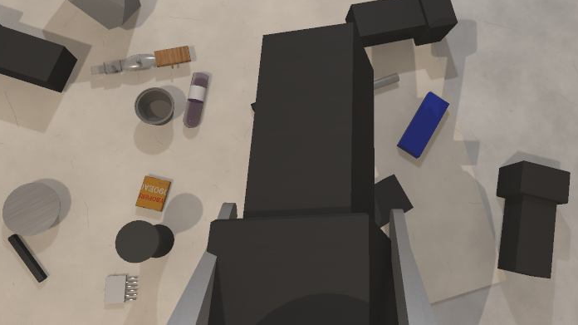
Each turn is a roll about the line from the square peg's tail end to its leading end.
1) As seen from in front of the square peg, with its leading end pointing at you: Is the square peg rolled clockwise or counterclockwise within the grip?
Clockwise

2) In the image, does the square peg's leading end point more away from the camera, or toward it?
Away
